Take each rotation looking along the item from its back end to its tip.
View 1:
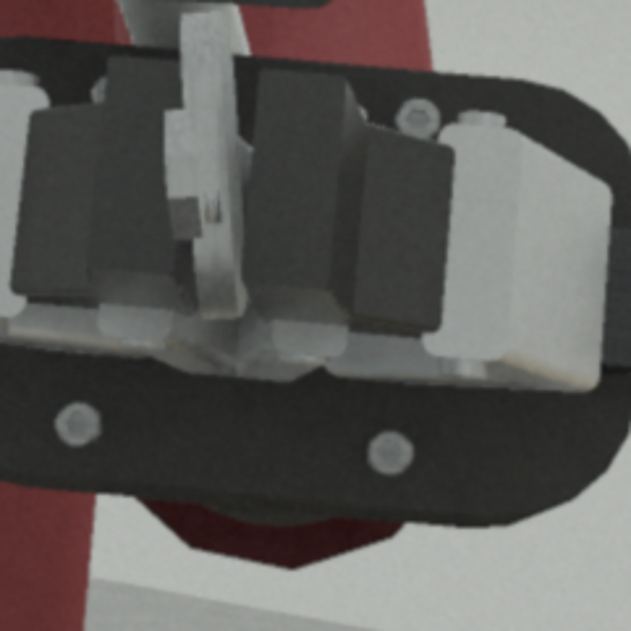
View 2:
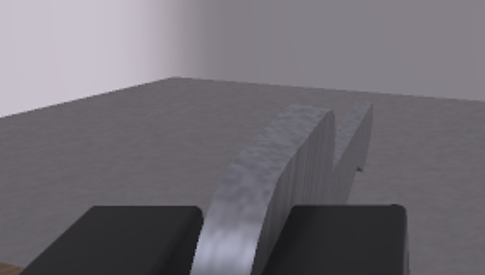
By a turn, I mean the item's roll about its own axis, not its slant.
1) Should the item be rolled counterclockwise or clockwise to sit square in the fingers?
counterclockwise

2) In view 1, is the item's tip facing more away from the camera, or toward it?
toward
